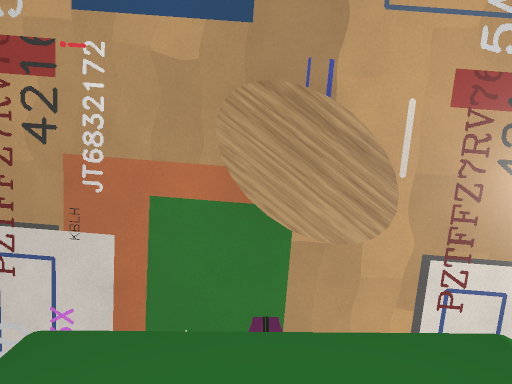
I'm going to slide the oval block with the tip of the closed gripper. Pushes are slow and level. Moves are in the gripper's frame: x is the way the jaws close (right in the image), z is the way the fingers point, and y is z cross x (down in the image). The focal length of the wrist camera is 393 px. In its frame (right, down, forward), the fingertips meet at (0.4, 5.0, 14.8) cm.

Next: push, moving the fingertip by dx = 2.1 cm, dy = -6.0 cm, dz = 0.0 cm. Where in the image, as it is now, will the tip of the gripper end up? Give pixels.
(326, 166)

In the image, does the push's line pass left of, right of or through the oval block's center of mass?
Right of it

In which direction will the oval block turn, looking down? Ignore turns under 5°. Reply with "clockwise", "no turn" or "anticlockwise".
anticlockwise
